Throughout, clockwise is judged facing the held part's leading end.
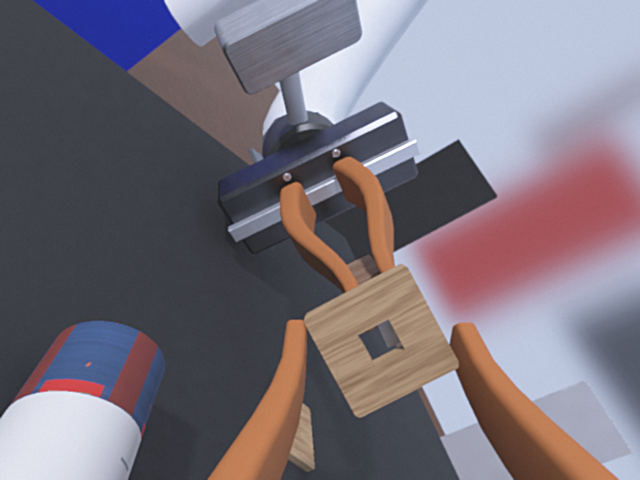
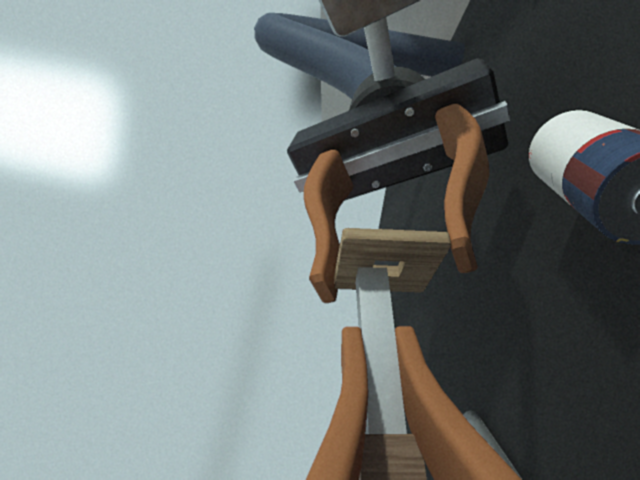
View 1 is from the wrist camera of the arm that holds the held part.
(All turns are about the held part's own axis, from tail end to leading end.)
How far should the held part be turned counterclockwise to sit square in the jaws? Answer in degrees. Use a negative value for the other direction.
29
